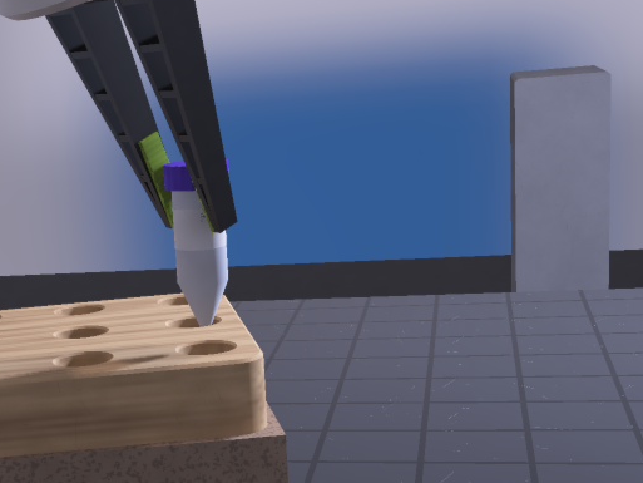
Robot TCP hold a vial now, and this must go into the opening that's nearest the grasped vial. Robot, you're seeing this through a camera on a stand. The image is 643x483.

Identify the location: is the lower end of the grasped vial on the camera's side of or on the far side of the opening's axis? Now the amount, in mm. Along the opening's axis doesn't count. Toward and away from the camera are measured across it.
camera's side, 1 mm
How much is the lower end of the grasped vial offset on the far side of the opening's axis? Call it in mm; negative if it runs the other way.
-1
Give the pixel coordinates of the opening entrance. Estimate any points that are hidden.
(206, 347)
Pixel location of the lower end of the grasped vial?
(205, 324)
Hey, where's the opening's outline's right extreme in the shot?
(234, 345)
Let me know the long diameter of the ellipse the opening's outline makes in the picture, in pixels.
57 px
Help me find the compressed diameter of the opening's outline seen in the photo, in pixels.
13 px
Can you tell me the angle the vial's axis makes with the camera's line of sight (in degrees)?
77.3°
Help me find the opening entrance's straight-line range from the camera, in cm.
48.7 cm
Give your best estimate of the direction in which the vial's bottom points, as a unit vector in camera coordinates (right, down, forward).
[0.09, 0.96, 0.25]
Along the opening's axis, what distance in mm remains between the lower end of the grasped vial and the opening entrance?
9 mm
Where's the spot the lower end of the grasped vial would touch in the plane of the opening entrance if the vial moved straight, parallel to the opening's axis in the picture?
(207, 347)
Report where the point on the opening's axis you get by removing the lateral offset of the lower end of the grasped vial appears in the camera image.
(204, 324)
